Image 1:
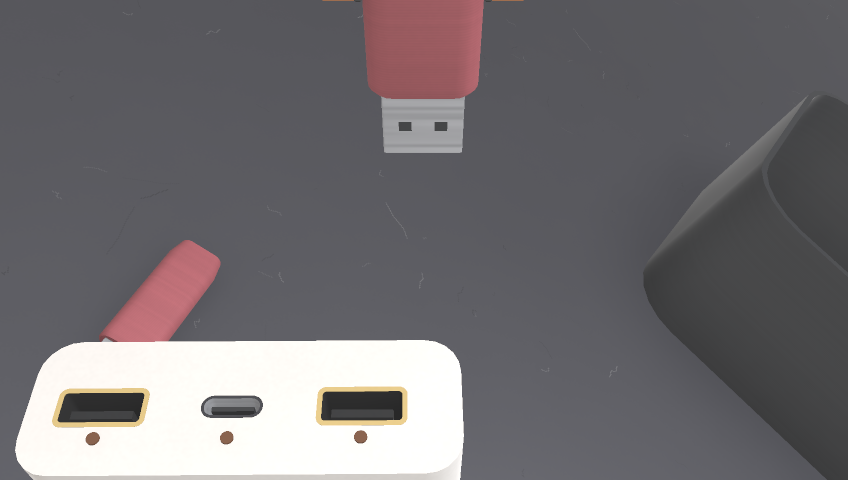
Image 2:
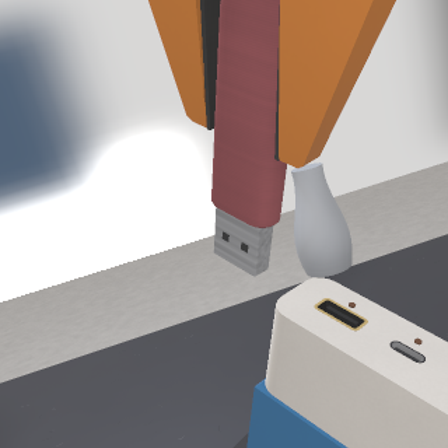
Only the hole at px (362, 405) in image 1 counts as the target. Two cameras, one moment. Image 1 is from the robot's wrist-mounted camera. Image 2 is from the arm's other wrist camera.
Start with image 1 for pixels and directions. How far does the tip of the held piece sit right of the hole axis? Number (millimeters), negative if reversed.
11.4
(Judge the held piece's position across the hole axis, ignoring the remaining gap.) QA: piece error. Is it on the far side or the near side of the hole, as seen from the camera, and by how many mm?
Far side, 30.9 mm
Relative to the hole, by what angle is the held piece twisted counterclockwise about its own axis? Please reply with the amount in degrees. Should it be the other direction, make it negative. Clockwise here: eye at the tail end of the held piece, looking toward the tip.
-0.4
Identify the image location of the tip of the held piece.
[423, 143]
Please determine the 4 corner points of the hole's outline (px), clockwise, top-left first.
[322, 391], [402, 391], [402, 420], [320, 420]
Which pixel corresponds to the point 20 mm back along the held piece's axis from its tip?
[423, 38]
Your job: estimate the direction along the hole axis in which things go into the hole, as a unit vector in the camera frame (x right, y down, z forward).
[0.00, 0.63, 0.77]
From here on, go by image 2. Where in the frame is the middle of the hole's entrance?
[340, 314]
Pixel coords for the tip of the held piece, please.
[240, 261]
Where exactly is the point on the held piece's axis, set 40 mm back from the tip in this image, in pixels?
[257, 64]
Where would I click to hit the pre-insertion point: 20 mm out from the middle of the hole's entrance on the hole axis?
[355, 250]
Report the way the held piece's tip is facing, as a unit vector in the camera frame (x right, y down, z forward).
[-0.08, 0.78, 0.62]
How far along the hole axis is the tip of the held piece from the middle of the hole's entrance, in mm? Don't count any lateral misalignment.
25.7 mm
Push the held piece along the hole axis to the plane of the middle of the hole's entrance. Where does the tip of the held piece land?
[232, 351]
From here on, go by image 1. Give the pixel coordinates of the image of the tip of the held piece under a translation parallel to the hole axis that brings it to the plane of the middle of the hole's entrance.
[423, 246]
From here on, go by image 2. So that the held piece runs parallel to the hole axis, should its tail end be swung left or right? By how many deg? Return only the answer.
0.0°
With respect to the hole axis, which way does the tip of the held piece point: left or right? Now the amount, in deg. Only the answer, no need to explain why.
0.0°
